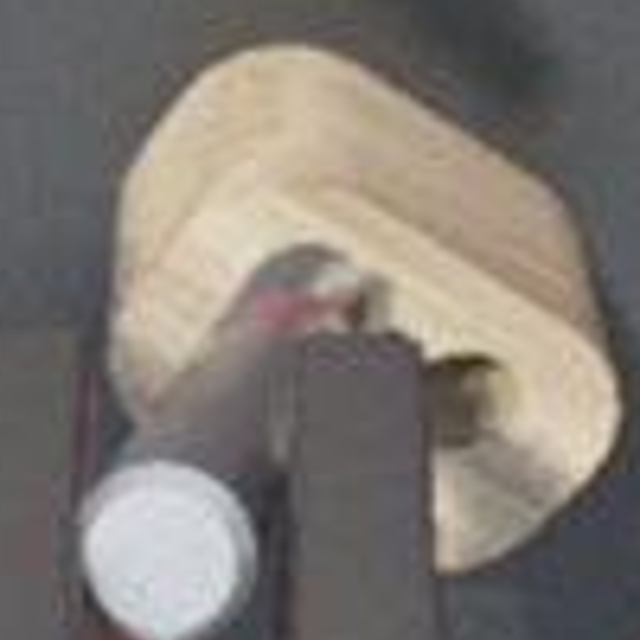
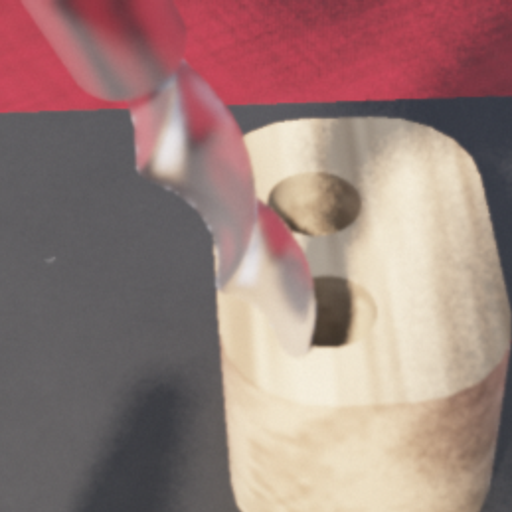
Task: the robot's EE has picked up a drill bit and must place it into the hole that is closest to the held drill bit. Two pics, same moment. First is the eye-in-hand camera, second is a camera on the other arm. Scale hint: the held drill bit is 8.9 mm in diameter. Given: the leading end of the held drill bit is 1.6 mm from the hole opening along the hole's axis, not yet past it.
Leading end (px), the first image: (312, 271)
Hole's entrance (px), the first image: (308, 309)
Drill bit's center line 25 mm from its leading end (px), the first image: (285, 323)
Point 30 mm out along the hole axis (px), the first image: (320, 522)
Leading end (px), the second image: (290, 320)
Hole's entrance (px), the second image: (327, 311)
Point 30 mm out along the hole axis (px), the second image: (328, 74)
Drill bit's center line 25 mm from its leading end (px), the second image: (222, 206)
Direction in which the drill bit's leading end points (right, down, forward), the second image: [0.14, 0.29, 0.95]
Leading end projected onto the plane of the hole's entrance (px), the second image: (290, 330)
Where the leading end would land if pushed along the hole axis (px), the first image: (312, 261)
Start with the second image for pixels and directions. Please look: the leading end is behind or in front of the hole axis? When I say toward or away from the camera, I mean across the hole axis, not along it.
In front
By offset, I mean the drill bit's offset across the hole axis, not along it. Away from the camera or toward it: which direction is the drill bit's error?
Toward the camera.
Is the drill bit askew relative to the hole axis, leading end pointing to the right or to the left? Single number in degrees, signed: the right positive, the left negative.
13
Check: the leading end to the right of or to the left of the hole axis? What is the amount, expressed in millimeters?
3.9 mm left
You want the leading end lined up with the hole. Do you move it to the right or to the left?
Right
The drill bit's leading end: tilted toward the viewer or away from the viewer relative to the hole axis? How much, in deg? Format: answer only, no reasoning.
20 deg away
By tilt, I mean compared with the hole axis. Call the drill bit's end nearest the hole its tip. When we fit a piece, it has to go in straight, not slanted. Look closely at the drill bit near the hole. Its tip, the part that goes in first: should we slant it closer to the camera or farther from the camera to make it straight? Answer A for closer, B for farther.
A
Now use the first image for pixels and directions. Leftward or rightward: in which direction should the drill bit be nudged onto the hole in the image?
Leftward
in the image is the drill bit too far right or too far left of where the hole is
too far right
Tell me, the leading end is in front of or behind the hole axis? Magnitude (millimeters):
4.7 mm in front
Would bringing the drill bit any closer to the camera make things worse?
Yes
